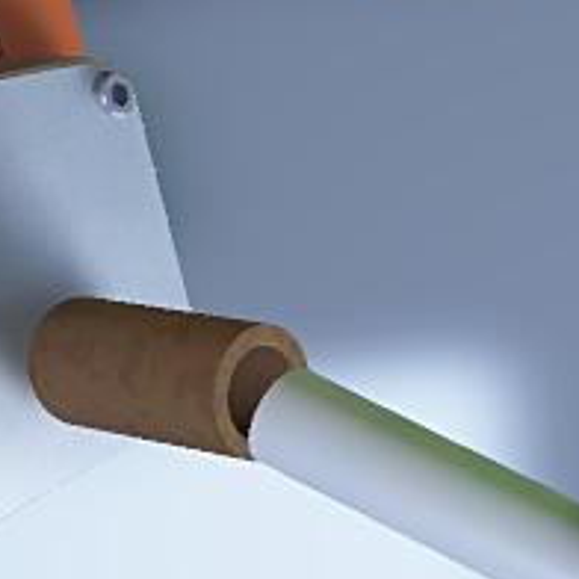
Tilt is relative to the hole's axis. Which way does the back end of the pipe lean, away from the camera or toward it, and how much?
Away from the camera, 9.2 degrees.

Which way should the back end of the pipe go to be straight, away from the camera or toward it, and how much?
Toward the camera, 9.2 degrees.

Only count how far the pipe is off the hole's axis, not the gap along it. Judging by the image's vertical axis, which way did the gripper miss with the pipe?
Down

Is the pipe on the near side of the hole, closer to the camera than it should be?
Yes

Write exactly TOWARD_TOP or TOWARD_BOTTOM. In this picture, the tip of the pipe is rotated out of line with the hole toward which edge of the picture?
TOWARD_TOP

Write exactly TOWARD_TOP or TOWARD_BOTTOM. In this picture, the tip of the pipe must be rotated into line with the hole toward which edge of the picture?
TOWARD_BOTTOM
